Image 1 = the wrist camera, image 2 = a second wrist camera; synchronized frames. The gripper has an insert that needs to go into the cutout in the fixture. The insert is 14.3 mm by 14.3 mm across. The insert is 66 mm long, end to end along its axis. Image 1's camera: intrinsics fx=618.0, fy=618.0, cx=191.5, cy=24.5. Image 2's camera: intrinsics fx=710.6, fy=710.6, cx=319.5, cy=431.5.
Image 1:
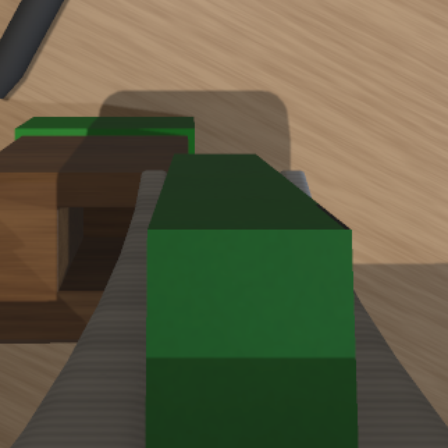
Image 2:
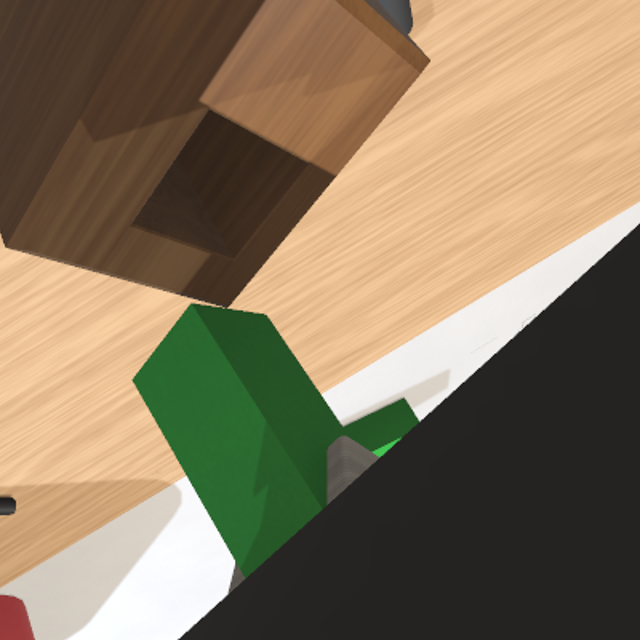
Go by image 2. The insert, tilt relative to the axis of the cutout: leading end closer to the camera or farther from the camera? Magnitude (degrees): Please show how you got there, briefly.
Leading end at x=200, y=346
20 mm back along its center line: x=275, y=465
If it were straight, that would be at x=259, y=467
The difference has a component of 7.4 px farther from the camera
At about 3.49 px/mm, that's 7.4 / 3.49 = 2.1 mm
Its tail end leans asin(2.1 / 20) = 6° that way, so its leading end points closer to the camera
=> Closer, 6 degrees
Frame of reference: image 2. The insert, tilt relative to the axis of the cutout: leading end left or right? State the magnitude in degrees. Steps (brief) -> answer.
Leading end at x=200, y=346
20 mm back along its center line: x=275, y=465
If it were straight, that would be at x=259, y=467
The difference has a component of 13.8 px right
At about 8.14 px/mm, that's 13.8 / 8.14 = 1.7 mm
Its tail end leans asin(1.7 / 20) = 5° that way, so its leading end points left
=> Left, 5 degrees
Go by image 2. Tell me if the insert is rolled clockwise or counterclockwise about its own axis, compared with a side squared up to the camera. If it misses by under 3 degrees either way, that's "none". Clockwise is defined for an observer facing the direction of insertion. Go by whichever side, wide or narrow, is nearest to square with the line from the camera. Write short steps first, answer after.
Across its leading end, its midline runs from x=172, y=381 to x=231, y=308
Square to the camera, that would run from x=154, y=374 to x=246, y=318
So it's rolled about 35° counterclockwise
=> Counterclockwise
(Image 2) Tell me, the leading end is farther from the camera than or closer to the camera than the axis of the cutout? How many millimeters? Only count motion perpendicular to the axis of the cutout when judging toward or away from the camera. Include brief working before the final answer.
Image 2: leading end at x=200, y=346, cutout at x=223, y=194
Image 1: leading end at x=214, y=195, cutout at x=100, y=249
Let g be the gap along the axis, d the offset away from image 2's camera, and s the offset to the right in image 2
s ≈ -11.1 mm
In image 2 it looks 14.9 mm out along the axis: 0.7 g + 0.71 d + 0.07 s = 14.9
In image 1 it looks -14.7 mm out along the axis: 0.37 g - 0.9 d - 0.22 s = -14.7
Solving: g = 2.2 mm, d = 19.9 mm
=> Farther, 19.9 mm
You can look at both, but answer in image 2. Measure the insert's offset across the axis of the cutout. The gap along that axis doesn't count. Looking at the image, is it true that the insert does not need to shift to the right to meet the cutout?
No
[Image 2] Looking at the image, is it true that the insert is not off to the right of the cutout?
Yes
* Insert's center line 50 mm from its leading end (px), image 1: x=234, y=272
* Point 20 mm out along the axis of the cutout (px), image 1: x=81, y=300
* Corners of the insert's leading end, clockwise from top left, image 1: x=174, y=153, x=255, y=153, x=256, y=237, x=173, y=237
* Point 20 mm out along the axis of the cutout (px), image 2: x=299, y=324
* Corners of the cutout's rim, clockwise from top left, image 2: x=210, y=110, x=309, y=164, x=234, y=260, x=132, y=224
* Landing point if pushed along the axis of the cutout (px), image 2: x=195, y=334
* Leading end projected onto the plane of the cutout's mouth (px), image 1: x=214, y=191
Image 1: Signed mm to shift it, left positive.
18.7 mm
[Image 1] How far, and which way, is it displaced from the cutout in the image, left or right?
18.7 mm right
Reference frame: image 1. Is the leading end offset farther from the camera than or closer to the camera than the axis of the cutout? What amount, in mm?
Closer, 13.0 mm
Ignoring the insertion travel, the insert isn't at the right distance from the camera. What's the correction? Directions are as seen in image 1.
Move it farther from the camera.
